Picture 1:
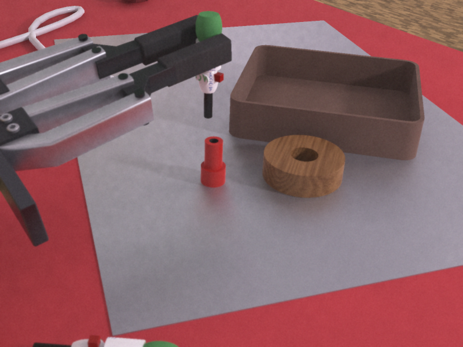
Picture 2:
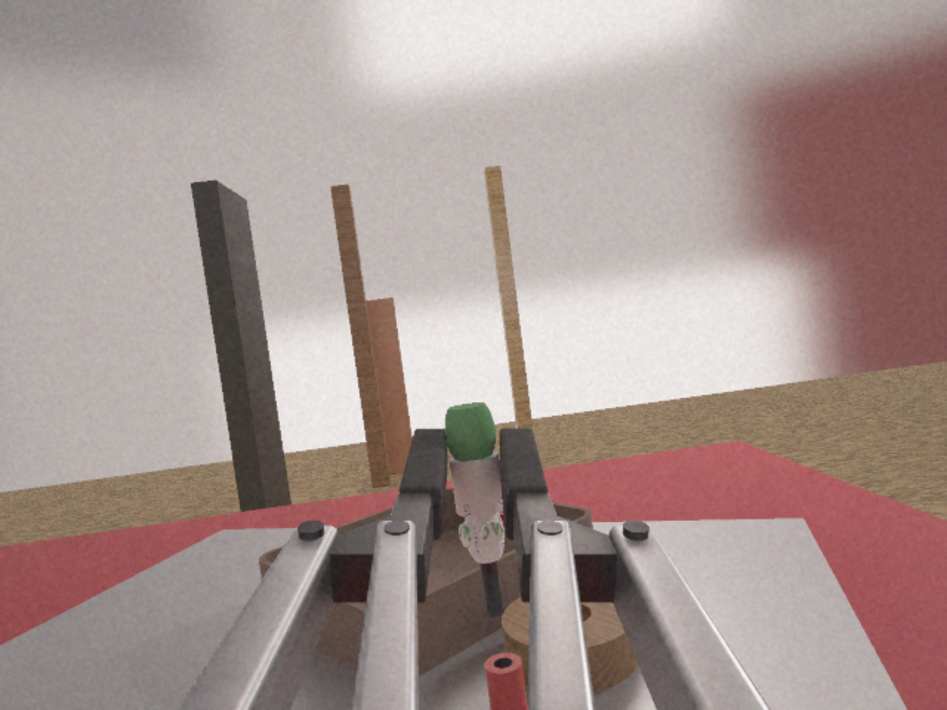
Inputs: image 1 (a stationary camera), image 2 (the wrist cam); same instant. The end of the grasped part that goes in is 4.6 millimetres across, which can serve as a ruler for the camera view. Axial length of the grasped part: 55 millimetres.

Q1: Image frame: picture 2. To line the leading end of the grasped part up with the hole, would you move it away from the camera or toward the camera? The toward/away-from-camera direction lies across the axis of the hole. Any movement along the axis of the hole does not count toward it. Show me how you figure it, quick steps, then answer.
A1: Picture 2: bottom at [495, 613], hole at [503, 662]
Picture 1: bottom at [208, 116], hole at [213, 140]
Let g be the gap along the axis, d the offset away from picture 2's camera, and s the offset to the right in picture 2
s ≈ -0.2 mm
In picture 2 it looks 11.9 mm out along the axis: 0.87 g + 0.49 d = 11.9
In picture 1 it looks -3.3 mm across the axis (right is positive): 0.81 d + 0.59 s = -3.3
Solving: g = 15.9 mm, d = -3.9 mm
Answer: Away
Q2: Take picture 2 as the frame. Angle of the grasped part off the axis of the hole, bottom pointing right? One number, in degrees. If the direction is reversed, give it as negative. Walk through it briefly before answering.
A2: Bottom at [495, 613]
50 mm back along its center line: [469, 426]
If it were straight, that would be at [471, 426]
The difference has a component of 2.1 px left
At about 3.87 px/mm, that's 2.1 / 3.87 = 0.5 mm
Its top leans asin(0.5 / 50) = 1° that way, so its bottom points right
Answer: +1
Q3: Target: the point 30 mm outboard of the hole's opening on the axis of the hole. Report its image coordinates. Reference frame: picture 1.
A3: [214, 90]
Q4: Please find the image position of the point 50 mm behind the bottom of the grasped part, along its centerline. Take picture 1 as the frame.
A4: [208, 24]
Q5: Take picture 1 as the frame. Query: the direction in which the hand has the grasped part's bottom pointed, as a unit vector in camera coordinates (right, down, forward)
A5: [-0.03, 0.85, 0.53]
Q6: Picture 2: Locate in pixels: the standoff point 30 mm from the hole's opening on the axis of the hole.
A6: [489, 555]
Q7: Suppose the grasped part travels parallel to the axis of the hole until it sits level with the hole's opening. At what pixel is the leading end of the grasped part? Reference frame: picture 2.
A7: [503, 671]
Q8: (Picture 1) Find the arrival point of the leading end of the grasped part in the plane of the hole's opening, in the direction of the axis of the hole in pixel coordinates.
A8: [207, 142]
